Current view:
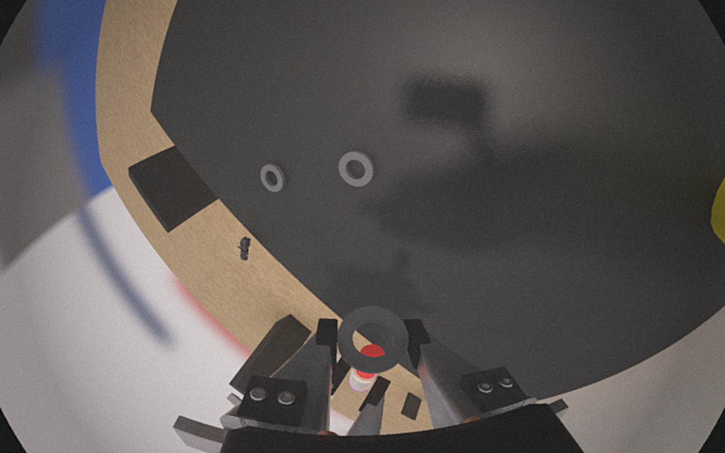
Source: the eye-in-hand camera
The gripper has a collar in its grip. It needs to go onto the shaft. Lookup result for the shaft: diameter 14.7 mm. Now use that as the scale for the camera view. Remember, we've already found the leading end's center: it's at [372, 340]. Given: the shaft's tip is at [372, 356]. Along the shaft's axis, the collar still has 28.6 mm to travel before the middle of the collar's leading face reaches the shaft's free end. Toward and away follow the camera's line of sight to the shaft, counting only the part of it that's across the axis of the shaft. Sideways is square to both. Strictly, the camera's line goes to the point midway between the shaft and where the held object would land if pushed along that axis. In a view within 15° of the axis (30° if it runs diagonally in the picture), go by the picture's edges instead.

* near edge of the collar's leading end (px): [359, 371]
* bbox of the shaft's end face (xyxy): [358, 344, 385, 368]
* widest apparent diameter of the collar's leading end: 69 px
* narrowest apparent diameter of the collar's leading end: 63 px
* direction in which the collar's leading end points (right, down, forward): [-0.08, 0.70, 0.71]
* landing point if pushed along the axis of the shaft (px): [366, 356]
